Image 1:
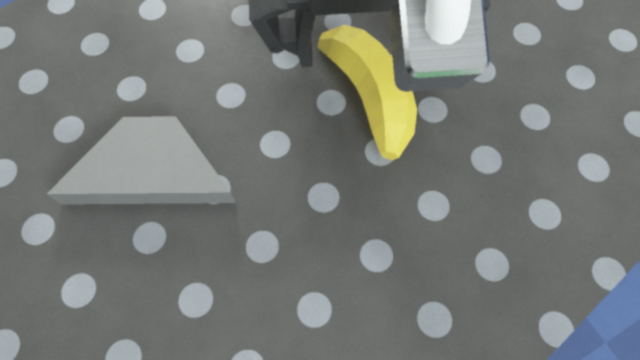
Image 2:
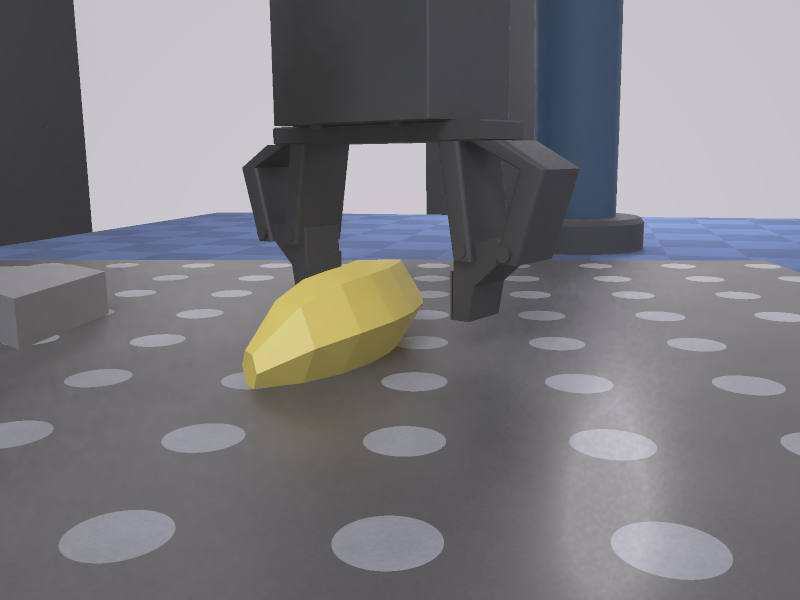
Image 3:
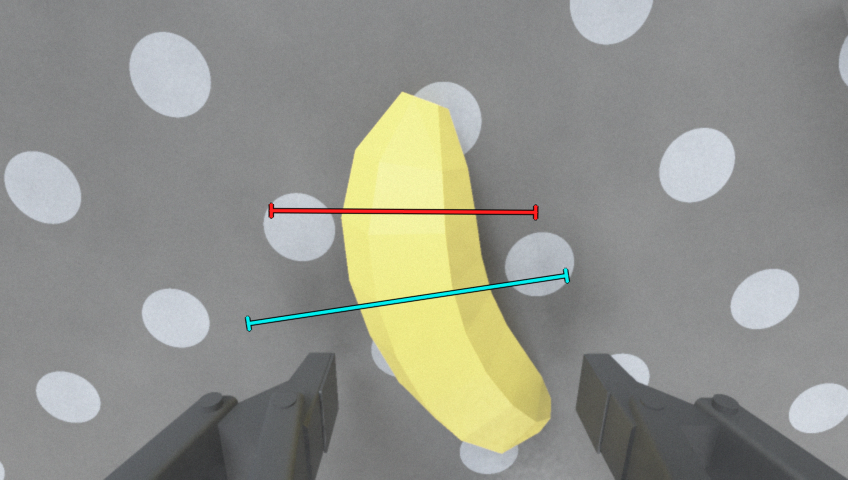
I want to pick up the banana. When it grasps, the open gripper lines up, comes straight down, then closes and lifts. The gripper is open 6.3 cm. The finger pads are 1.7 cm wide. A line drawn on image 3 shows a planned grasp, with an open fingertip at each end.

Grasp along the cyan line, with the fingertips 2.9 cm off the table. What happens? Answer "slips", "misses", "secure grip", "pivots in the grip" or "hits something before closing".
misses
